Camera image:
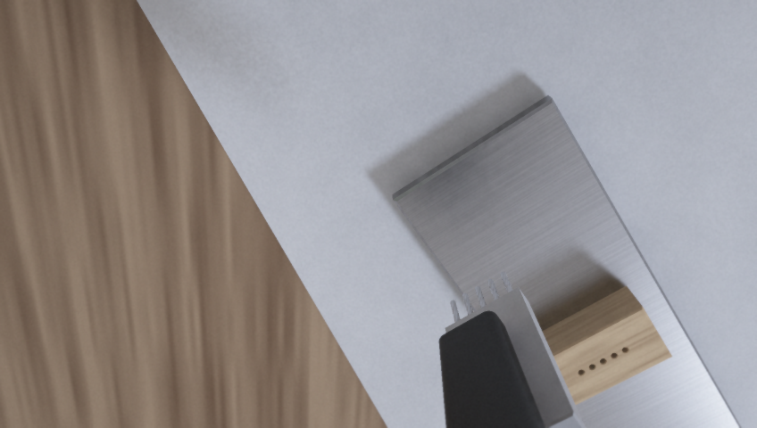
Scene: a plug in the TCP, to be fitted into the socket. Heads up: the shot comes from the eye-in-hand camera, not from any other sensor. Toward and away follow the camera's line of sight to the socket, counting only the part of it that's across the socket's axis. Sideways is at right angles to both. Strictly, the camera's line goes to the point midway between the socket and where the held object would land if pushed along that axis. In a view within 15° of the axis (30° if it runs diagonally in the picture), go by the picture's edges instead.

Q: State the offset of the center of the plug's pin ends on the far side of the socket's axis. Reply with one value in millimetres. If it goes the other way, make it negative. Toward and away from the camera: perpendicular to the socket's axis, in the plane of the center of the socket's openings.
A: -35

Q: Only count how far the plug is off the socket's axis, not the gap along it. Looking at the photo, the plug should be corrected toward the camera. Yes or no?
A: No

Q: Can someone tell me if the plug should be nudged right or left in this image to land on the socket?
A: It should be nudged right.

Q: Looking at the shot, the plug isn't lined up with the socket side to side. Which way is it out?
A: Left

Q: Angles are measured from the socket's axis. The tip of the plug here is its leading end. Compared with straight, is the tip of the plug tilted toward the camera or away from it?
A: The tip is tilted 3° toward the camera.

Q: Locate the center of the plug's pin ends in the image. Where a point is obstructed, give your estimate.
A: (477, 288)

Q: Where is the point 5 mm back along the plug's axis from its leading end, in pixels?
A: (483, 304)

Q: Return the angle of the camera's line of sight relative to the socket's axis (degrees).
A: 42 degrees

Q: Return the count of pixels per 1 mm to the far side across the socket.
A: 3.8

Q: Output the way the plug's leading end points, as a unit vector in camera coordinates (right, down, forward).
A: [-0.03, -0.44, 0.90]

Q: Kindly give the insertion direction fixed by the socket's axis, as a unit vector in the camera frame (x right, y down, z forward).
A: [0.00, -0.39, 0.92]

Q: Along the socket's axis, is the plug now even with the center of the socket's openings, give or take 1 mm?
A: No

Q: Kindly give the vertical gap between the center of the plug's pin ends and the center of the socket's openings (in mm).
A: 12 mm

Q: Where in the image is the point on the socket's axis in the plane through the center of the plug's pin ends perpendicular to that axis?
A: (625, 400)

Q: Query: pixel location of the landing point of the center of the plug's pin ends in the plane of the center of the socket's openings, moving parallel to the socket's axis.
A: (468, 256)

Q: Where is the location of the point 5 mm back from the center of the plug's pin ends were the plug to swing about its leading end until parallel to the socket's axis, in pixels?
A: (482, 303)
